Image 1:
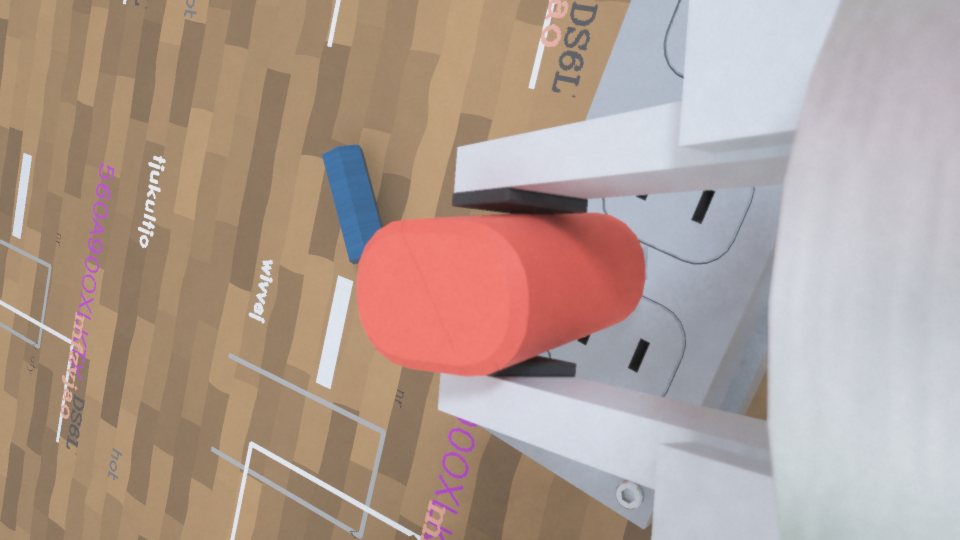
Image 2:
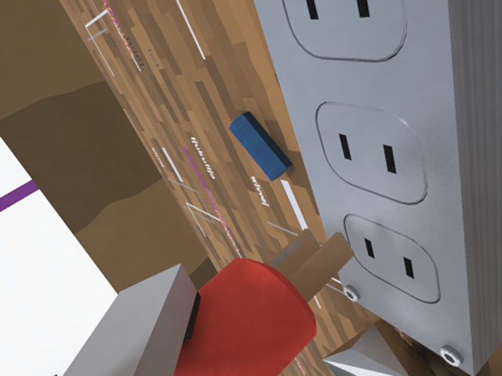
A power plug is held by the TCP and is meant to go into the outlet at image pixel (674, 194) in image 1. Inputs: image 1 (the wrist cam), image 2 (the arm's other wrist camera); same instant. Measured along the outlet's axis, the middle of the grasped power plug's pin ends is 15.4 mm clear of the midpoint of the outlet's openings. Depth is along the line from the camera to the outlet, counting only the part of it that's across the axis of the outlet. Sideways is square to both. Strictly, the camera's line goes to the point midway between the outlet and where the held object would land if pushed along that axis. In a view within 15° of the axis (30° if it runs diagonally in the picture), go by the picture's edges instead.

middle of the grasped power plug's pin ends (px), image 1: (612, 260)
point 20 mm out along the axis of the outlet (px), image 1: (640, 188)
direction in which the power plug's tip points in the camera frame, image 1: [0.51, -0.08, 0.86]
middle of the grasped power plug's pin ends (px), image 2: (329, 239)
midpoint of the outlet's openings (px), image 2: (366, 152)
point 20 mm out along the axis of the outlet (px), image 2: (303, 202)
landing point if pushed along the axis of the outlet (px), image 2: (372, 202)
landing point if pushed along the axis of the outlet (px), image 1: (640, 259)

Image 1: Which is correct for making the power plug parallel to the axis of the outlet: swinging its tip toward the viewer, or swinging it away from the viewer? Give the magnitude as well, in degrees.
0 deg

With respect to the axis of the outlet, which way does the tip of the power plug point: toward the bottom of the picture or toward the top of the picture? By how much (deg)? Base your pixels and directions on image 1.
3 deg up

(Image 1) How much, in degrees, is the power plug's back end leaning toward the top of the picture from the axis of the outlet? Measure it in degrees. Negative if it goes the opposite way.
-3

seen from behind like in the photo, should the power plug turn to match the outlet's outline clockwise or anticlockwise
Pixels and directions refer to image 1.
clockwise

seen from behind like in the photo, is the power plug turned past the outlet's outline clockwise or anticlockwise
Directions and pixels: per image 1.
anticlockwise

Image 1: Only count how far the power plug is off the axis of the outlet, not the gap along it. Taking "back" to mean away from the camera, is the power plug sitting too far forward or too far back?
too far back

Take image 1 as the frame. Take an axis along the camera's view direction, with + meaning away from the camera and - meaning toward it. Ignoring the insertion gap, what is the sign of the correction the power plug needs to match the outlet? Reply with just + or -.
-
